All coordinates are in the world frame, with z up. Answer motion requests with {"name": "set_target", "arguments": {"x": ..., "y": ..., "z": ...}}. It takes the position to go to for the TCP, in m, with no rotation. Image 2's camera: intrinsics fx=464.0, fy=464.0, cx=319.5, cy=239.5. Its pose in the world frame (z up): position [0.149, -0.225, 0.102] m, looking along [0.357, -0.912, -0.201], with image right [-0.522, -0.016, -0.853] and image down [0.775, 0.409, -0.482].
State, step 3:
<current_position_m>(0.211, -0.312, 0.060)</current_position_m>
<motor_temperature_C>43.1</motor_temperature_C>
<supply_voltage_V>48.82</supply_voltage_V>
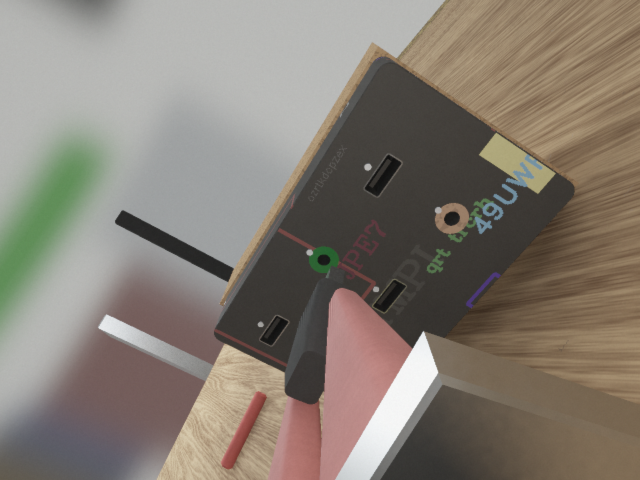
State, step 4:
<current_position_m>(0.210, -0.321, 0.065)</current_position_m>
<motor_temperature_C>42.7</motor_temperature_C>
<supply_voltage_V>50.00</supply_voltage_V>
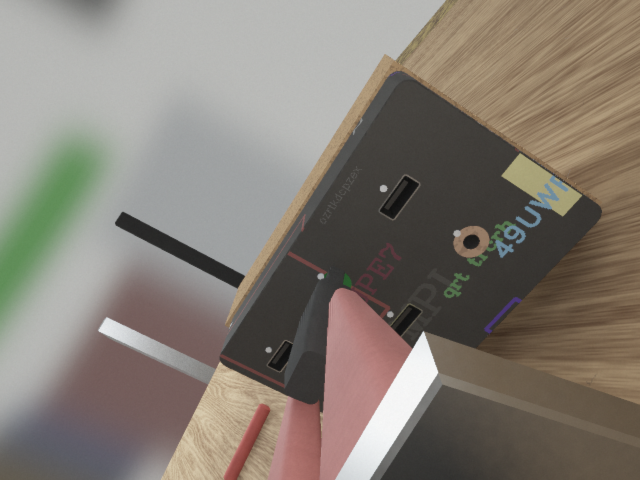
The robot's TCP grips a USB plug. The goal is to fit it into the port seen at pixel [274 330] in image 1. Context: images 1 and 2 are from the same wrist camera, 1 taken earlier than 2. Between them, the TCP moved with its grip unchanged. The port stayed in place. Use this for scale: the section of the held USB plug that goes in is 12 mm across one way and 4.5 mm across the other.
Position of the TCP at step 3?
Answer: (0.211, -0.312, 0.060)
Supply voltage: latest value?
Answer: 50.00 V
